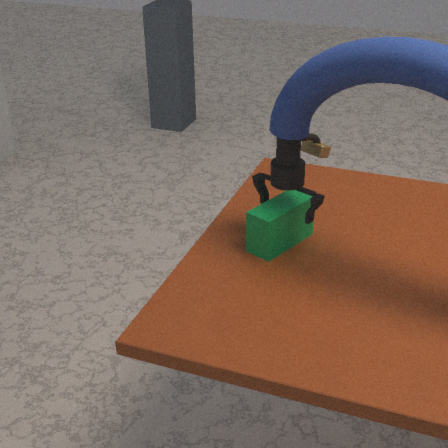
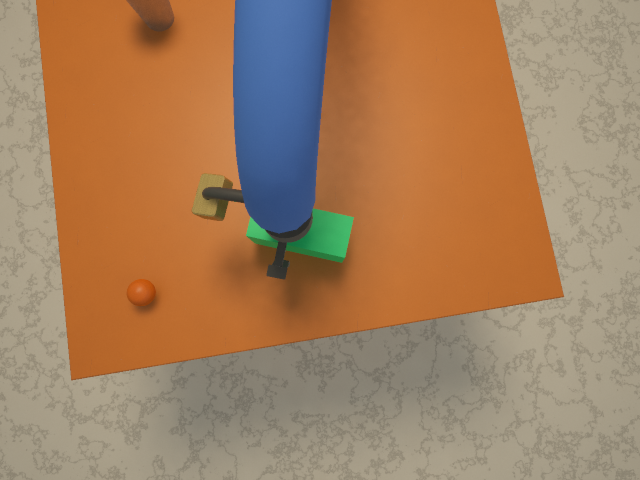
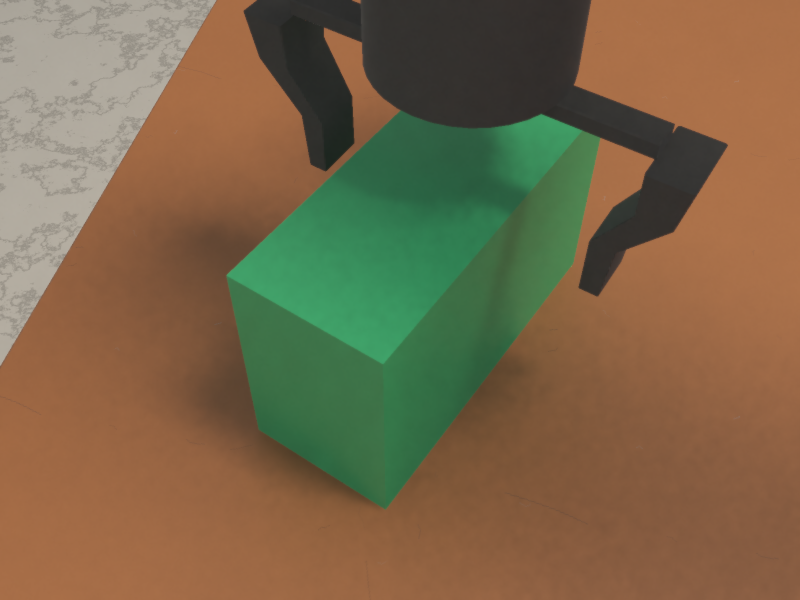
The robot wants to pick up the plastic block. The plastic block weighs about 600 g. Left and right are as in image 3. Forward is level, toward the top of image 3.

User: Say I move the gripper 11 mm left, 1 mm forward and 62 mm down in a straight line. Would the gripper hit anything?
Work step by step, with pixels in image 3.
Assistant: Path of the gripper's tip: (459, 210) to (424, 317)
Height above the table: 61 mm to -1 mm
After 35 mm, the body of the gripper hits the plastic block at (522, 202).
Answer: Yes
